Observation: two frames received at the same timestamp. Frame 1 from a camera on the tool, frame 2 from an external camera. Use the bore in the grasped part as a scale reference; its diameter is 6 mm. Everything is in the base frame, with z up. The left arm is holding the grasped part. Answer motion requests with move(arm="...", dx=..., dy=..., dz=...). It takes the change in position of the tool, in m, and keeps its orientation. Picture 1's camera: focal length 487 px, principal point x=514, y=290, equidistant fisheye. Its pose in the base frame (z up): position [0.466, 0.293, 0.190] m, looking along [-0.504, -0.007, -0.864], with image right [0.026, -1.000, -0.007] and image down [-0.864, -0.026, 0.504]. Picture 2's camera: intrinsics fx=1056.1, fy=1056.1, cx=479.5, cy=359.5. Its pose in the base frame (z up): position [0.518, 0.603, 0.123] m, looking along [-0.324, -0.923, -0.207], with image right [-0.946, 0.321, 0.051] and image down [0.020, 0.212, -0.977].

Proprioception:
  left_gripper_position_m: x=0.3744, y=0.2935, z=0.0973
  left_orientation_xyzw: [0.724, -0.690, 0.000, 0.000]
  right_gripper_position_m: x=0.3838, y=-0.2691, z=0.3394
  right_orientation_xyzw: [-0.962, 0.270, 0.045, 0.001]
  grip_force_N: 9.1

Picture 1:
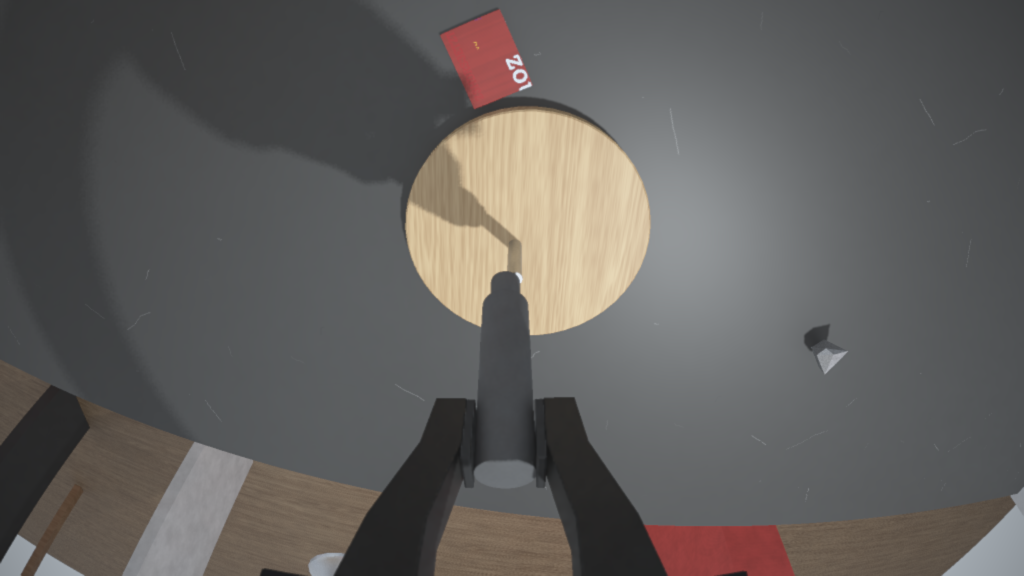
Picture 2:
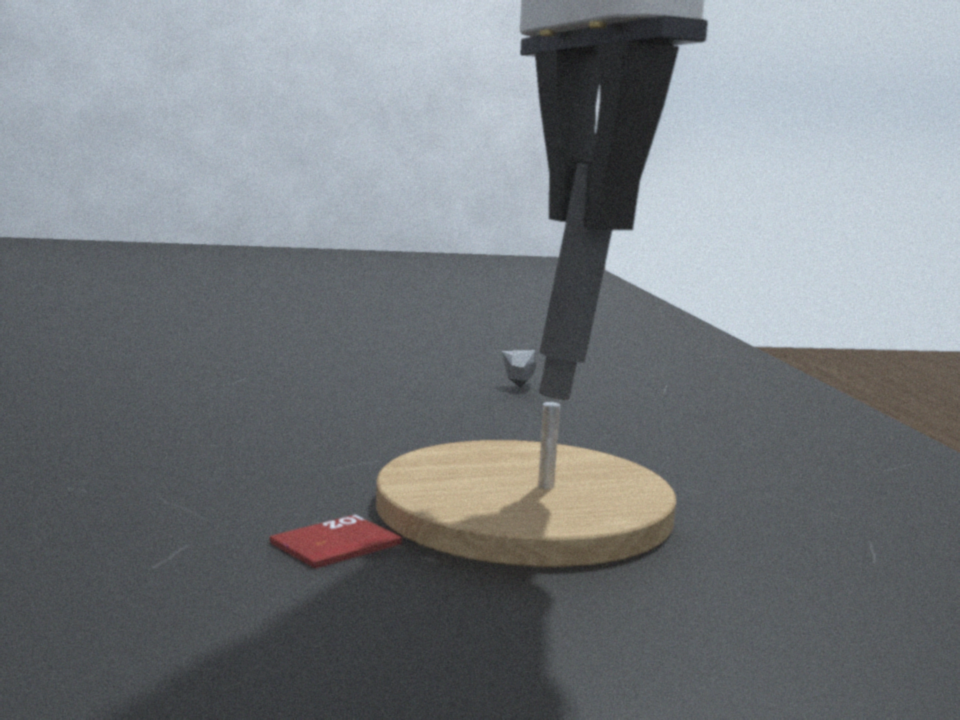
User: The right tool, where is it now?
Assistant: x=0.3838, y=-0.2691, z=0.3394
